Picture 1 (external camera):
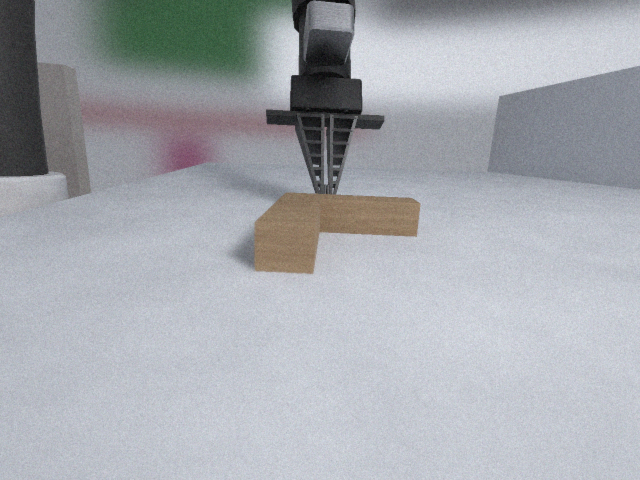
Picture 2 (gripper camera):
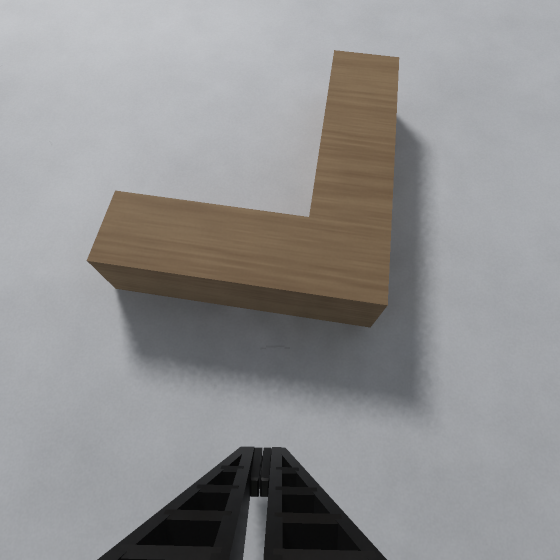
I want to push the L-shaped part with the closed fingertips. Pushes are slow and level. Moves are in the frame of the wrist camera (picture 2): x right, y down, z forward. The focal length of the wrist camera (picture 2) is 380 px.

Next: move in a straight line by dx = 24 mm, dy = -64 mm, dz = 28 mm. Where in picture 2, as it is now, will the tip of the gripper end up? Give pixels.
(334, 240)

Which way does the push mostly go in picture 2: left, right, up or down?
up

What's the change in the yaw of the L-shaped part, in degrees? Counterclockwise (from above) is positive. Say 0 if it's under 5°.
14
